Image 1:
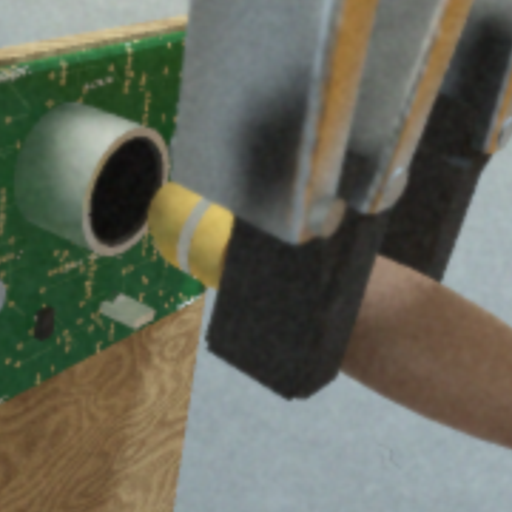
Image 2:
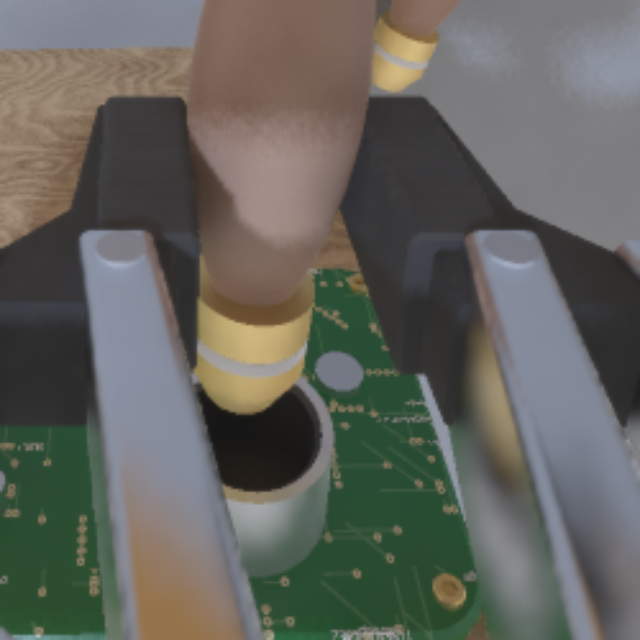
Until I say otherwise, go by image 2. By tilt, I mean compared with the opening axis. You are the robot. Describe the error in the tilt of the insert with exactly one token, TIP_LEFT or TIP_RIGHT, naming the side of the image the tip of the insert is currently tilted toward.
TIP_LEFT
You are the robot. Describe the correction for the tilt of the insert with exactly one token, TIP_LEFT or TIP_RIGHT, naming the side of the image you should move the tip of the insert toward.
TIP_RIGHT
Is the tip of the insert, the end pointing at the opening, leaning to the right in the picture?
No
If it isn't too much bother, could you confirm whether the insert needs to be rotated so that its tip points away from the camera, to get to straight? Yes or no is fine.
Yes
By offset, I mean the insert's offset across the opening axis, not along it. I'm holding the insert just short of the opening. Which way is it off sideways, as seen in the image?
Left.
